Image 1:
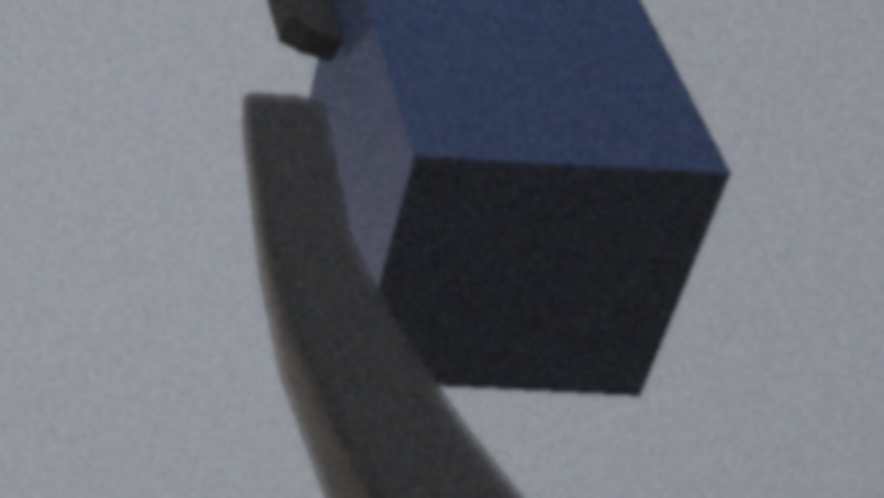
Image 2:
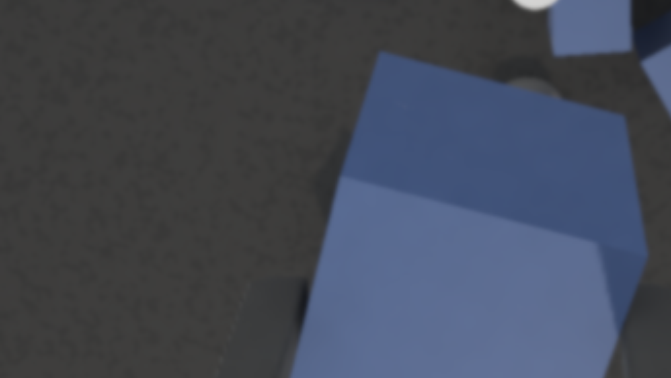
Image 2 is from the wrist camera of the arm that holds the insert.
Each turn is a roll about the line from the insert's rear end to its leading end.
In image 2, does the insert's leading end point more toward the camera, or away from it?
away
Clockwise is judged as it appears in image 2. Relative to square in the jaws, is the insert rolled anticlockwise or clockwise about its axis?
clockwise
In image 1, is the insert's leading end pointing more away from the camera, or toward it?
toward
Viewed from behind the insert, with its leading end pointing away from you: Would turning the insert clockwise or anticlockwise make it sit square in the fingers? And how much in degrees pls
15° anticlockwise
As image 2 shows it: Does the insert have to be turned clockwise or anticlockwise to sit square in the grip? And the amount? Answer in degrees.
15° anticlockwise
